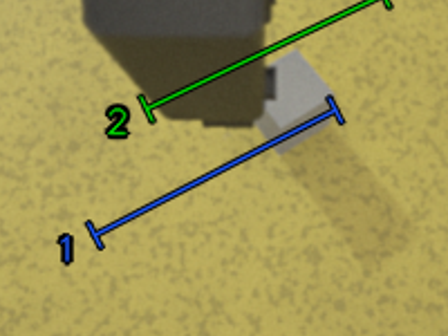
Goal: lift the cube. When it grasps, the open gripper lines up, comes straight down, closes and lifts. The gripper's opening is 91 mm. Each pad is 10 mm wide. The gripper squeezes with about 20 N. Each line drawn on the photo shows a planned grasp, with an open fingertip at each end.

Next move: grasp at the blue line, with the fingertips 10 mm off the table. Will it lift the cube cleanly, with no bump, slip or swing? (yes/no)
no
